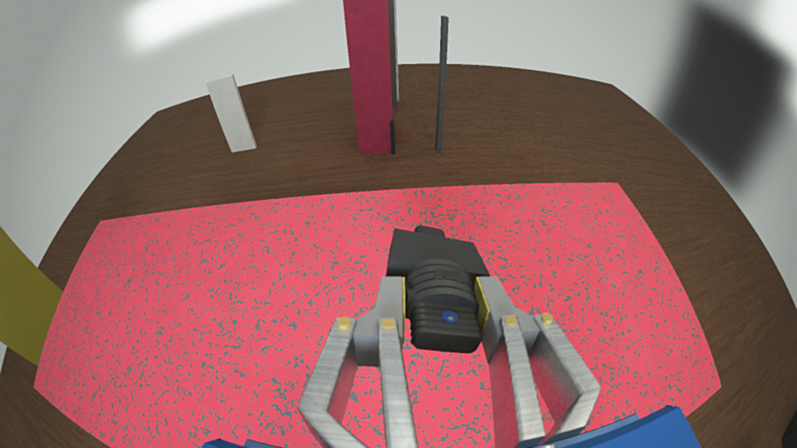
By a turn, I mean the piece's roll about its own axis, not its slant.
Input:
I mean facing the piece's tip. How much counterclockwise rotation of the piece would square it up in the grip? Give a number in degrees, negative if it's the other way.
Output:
-11
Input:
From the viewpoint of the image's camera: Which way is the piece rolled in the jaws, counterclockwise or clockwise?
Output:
clockwise
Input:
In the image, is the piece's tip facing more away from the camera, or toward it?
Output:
away
